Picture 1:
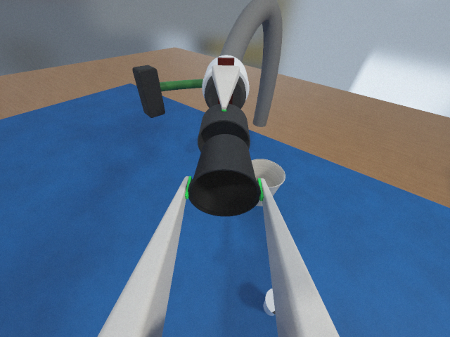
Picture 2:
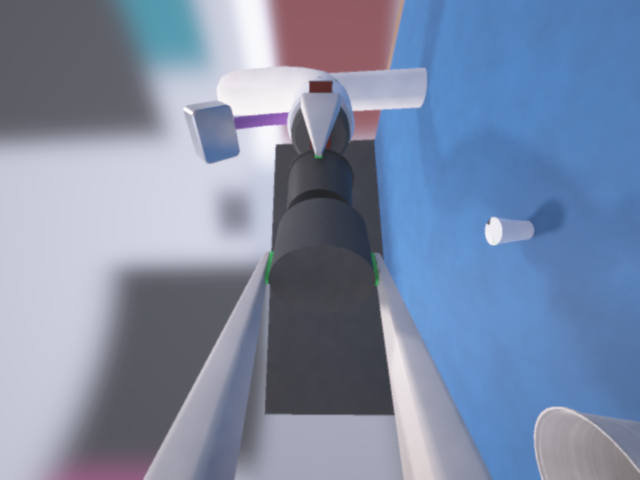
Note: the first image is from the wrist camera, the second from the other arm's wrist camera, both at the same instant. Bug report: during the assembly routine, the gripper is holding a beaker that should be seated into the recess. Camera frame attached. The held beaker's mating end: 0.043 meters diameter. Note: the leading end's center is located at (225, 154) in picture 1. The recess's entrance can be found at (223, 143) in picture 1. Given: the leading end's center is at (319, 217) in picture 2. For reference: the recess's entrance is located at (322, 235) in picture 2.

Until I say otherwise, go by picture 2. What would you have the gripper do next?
It's lined up and straight, so guide it straight in.
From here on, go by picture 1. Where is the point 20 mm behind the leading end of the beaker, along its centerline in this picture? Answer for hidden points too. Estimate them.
(224, 169)
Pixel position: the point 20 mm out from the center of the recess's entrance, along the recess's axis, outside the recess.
(223, 156)
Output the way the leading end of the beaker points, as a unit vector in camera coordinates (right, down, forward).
[0.02, -0.67, 0.74]
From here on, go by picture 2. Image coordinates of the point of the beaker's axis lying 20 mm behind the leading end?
(320, 200)
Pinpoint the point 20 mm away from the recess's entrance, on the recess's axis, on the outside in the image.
(322, 214)
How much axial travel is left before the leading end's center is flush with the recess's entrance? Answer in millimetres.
19 mm
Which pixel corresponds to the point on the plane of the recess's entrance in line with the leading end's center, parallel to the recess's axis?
(318, 237)
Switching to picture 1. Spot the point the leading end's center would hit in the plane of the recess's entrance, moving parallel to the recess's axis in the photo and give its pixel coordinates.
(225, 142)
